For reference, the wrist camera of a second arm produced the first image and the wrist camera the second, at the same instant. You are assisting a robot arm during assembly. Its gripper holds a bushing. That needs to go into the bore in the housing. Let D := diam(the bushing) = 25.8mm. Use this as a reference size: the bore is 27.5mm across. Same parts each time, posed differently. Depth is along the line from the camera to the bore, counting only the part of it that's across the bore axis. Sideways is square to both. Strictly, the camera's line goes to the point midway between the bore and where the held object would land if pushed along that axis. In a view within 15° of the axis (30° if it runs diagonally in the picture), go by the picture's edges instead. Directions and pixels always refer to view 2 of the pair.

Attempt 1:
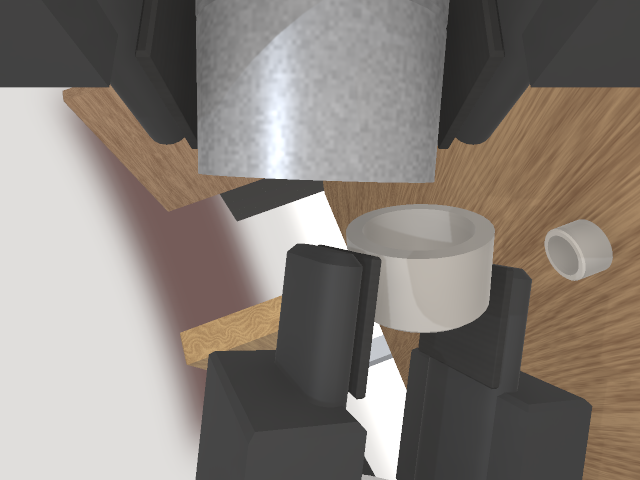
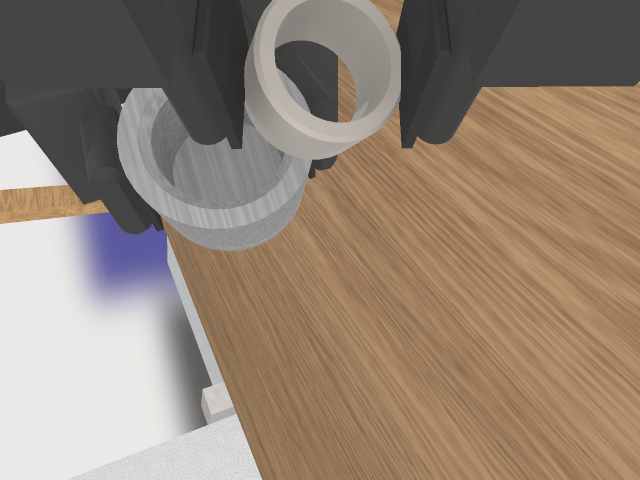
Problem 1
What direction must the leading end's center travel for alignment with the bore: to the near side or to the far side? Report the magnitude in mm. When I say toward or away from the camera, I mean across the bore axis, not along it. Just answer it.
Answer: 4.7 mm to the near side
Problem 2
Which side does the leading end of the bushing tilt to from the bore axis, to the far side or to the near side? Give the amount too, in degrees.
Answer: 10° to the far side
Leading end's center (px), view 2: (309, 92)
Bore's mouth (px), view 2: (218, 134)

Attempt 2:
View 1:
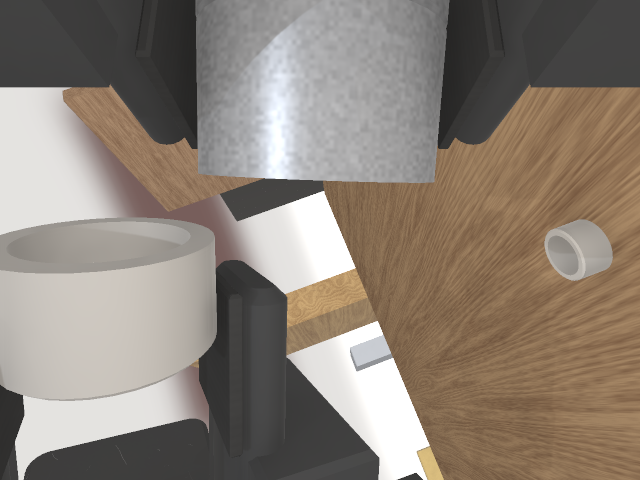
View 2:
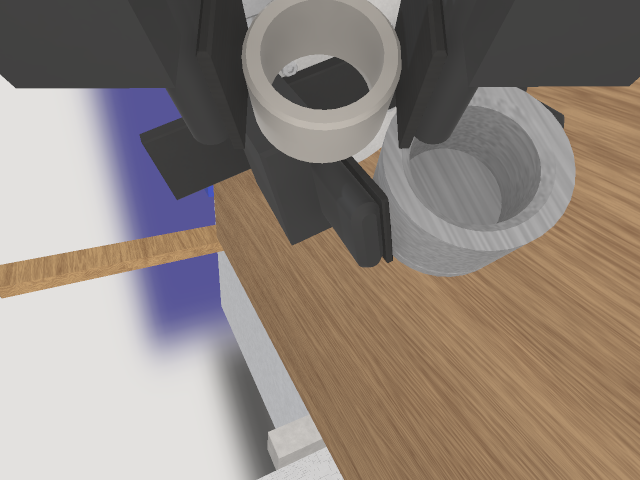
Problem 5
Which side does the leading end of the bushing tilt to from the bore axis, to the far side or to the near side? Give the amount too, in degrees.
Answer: 3° to the far side
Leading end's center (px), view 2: (319, 100)
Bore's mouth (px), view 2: (478, 158)

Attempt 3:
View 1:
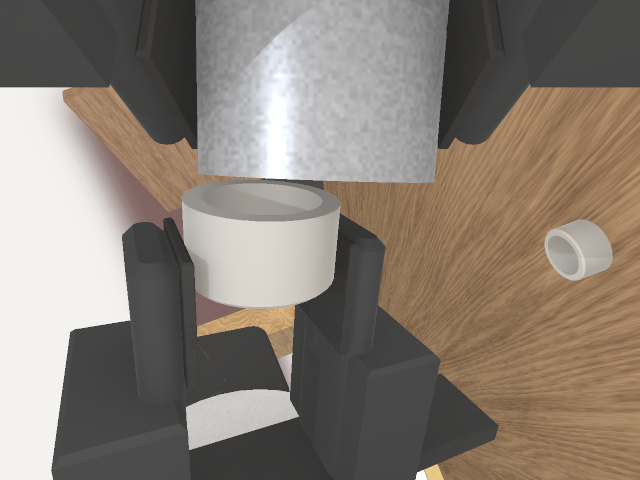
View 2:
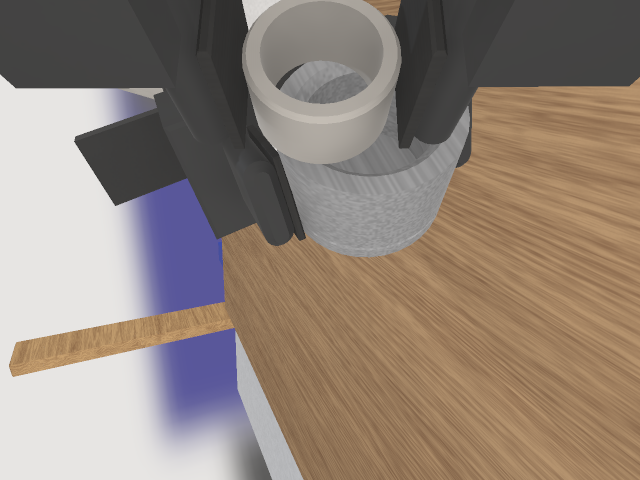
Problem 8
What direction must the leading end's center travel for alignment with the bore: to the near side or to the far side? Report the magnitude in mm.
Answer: 1.1 mm to the far side
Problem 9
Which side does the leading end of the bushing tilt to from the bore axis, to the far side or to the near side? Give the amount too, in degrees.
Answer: 10° to the far side
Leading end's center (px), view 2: (321, 103)
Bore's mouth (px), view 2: (369, 111)

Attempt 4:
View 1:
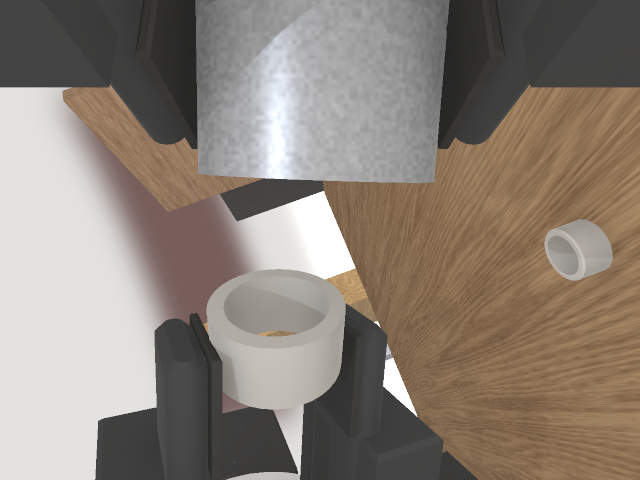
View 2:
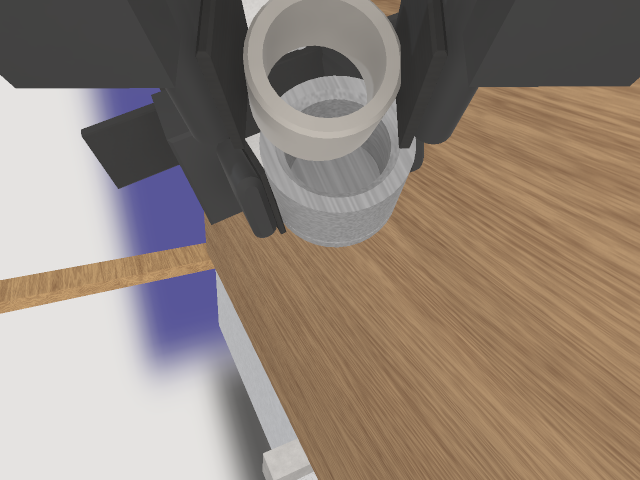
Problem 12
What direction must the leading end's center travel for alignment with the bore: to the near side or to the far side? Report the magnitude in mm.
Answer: 5.1 mm to the far side
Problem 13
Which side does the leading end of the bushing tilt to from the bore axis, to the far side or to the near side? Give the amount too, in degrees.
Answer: 14° to the far side
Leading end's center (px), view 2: (316, 95)
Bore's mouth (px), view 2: (337, 140)
